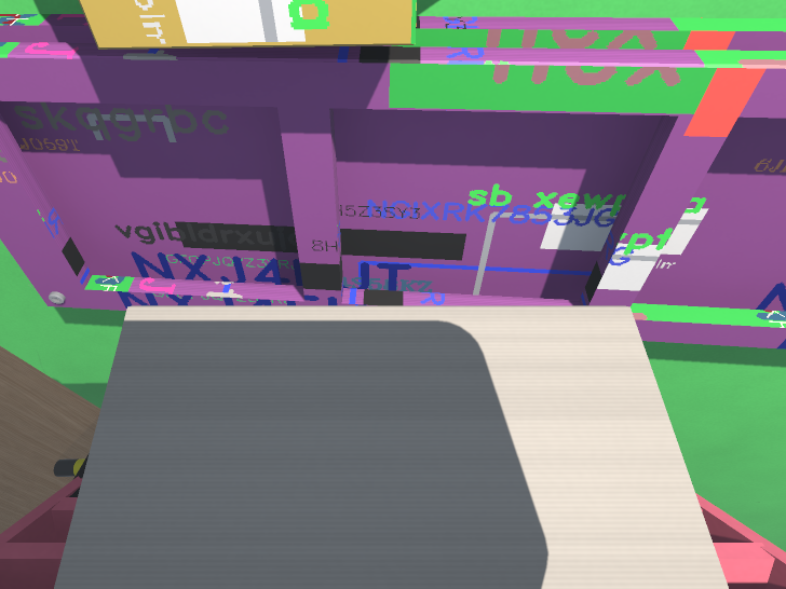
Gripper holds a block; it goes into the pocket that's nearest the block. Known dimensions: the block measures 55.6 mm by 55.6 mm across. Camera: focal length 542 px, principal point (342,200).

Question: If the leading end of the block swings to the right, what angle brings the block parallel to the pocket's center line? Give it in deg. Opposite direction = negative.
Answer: +4.0
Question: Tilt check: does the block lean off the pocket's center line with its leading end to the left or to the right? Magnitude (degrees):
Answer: 4.0° left
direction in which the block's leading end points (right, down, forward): [0.00, -0.80, 0.60]
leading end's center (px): (368,386)
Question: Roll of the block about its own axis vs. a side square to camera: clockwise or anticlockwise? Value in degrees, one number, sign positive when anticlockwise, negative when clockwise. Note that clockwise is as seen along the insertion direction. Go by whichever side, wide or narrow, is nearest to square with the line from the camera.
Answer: -2.8
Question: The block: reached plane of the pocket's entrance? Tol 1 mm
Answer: no
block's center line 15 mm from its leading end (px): (372,498)
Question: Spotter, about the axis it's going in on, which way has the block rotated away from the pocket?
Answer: Clockwise
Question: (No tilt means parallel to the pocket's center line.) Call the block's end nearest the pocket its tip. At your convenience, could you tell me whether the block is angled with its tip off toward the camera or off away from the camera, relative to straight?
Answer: Toward
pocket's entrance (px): (476,228)
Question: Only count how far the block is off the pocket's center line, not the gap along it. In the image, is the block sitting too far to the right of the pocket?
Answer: No
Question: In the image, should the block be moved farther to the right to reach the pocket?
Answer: Yes
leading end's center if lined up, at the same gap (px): (497,412)
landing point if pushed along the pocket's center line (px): (379,205)
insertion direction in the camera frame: [0.09, -0.69, 0.72]
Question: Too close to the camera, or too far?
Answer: Too close.
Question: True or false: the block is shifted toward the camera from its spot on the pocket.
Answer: True
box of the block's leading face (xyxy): [128, 304, 629, 434]
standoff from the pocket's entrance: 39 mm
